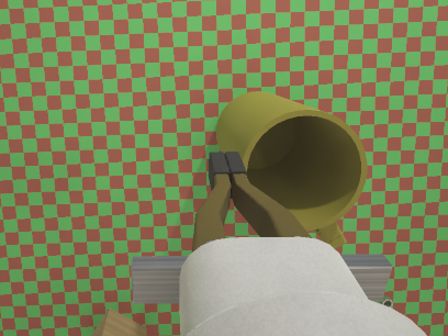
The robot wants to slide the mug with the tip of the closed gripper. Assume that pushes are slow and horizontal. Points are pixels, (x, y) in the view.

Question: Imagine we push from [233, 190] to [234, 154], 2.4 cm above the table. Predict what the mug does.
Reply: It slides, and turns clockwise by about 20° (seen from above).
